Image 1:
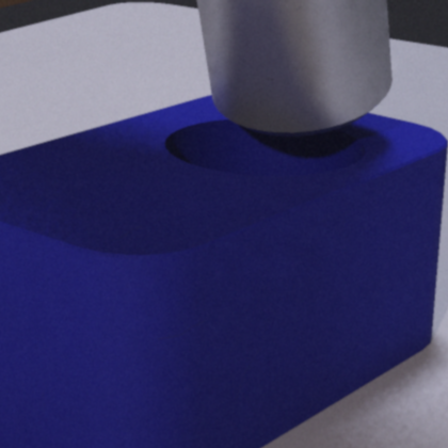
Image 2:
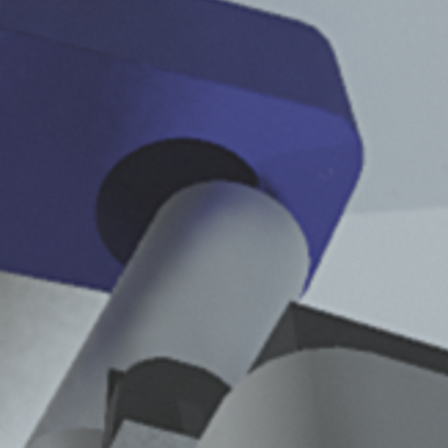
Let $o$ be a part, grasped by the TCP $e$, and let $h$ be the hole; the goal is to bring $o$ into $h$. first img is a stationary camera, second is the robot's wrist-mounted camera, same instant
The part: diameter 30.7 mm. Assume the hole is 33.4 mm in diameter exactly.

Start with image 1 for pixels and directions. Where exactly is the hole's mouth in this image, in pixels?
[265, 145]

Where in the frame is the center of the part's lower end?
[303, 94]

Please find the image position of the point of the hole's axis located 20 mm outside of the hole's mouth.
[269, 26]

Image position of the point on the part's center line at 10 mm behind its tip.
[297, 42]

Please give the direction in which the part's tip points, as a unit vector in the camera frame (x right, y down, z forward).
[0.10, 0.80, 0.59]

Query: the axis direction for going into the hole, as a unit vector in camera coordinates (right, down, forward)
[-0.04, 0.93, 0.35]

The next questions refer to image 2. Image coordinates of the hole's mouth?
[181, 215]

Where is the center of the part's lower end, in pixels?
[230, 249]

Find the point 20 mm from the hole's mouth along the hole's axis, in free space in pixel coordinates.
[184, 279]

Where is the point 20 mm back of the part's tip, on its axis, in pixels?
[203, 310]

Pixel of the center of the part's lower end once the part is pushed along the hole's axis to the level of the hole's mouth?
[228, 227]

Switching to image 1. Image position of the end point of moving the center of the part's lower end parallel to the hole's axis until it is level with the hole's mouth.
[301, 134]

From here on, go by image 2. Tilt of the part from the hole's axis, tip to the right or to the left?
right

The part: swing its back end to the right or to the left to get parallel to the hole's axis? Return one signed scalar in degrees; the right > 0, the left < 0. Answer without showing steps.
17

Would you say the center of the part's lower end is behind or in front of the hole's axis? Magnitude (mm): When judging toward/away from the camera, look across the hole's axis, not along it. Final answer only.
3.8 mm behind

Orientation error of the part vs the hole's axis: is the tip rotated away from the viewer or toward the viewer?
away

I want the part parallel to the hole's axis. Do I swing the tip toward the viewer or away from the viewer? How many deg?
4° toward
